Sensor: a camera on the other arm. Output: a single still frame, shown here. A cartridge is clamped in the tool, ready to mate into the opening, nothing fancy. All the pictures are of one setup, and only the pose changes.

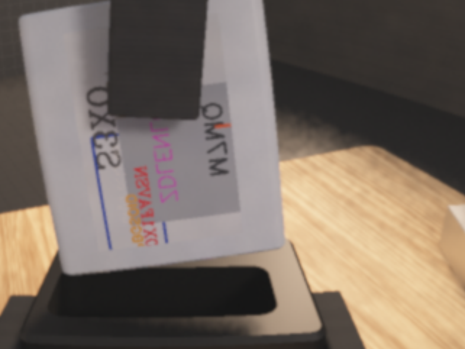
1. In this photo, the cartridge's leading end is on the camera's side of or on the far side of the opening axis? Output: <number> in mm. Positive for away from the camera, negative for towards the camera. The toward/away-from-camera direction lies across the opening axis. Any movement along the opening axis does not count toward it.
-0.3

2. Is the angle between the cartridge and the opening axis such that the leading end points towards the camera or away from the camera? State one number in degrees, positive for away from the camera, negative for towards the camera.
-6

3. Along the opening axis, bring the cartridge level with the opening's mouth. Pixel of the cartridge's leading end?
(174, 290)

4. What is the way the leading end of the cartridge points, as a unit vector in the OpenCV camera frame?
[0.12, 0.97, 0.21]

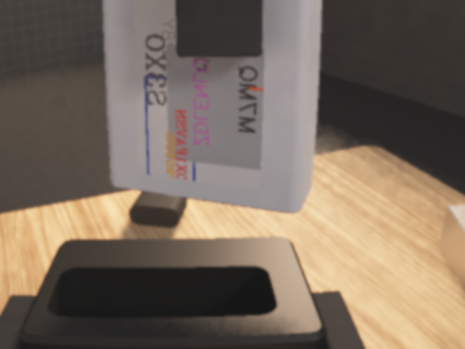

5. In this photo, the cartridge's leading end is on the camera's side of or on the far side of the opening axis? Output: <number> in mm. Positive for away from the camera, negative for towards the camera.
16.9

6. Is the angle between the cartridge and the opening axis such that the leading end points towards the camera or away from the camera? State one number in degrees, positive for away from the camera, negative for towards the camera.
1

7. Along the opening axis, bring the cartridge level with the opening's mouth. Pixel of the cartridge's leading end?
(210, 255)

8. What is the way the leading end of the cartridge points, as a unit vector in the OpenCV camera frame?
[0.01, 0.95, 0.33]
